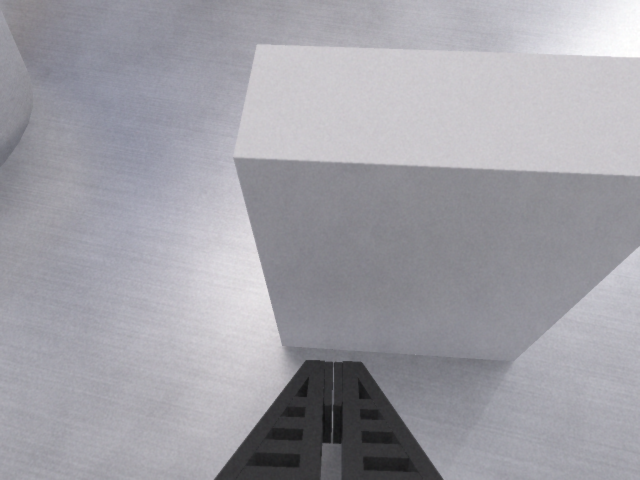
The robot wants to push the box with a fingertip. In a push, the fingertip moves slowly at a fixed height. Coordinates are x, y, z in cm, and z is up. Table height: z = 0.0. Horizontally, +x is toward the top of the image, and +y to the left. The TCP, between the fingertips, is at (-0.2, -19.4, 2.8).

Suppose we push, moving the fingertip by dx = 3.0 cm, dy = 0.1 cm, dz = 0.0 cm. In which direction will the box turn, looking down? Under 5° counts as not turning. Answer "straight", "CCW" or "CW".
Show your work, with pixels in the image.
The push goes from (333, 379) to (328, 268).
In the image, it goes mostly up.
The center of mass is at (417, 242). Projected to the push's height, it's at (408, 273).
The push's line passes left of the center of mass.
Pushing up, left of the center of mass, turns it clockwise.
Answer: CW

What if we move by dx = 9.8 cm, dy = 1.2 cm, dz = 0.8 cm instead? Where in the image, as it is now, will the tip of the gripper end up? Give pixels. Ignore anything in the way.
(292, 77)
